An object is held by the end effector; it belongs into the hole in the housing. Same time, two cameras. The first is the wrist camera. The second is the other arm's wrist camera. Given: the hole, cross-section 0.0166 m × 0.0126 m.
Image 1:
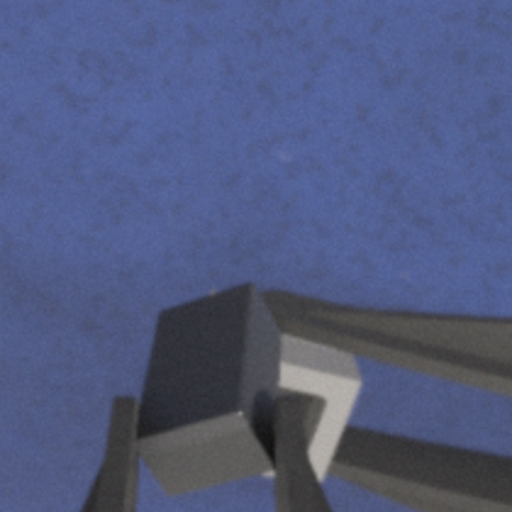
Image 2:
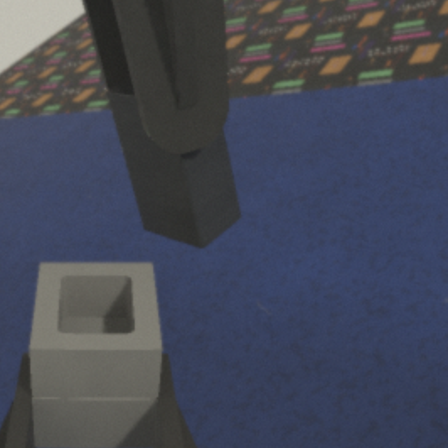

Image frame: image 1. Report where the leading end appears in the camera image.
(220, 324)

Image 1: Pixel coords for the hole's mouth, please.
(267, 419)

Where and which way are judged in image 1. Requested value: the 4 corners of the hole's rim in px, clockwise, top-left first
(229, 373), (329, 397), (303, 462), (206, 439)

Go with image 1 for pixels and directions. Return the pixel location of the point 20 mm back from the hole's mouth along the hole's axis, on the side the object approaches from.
(275, 484)

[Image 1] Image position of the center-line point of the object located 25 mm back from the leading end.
(205, 440)

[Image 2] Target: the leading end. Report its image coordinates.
(192, 223)

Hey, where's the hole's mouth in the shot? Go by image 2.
(96, 303)

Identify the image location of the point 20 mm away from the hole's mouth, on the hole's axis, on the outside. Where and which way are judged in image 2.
(97, 200)

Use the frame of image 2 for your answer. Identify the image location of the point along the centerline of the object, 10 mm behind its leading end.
(180, 176)

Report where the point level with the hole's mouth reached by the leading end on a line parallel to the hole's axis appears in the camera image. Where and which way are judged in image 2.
(189, 259)

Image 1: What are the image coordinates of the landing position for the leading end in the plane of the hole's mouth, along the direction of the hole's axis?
(219, 304)

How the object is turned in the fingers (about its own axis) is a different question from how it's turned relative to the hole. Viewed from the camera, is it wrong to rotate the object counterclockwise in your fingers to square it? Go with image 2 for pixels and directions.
Yes

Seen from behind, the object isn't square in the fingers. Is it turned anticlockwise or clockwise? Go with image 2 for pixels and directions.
anticlockwise

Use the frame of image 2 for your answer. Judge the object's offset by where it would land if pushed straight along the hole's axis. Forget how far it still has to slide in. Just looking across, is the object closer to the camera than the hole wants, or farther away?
farther away

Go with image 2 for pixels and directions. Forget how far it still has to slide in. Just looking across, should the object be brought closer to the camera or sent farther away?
closer

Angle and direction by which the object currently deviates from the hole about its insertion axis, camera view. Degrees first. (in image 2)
41.3° counterclockwise

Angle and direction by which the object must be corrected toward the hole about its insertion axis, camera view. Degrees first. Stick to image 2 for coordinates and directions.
41.3° clockwise

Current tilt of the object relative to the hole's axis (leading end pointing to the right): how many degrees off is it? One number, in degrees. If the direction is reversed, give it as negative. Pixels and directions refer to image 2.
15.1

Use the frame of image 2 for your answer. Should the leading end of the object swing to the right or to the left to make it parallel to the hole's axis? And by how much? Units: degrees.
left, 15.1°

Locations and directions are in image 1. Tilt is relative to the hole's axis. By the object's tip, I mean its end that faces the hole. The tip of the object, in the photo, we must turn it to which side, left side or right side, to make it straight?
left
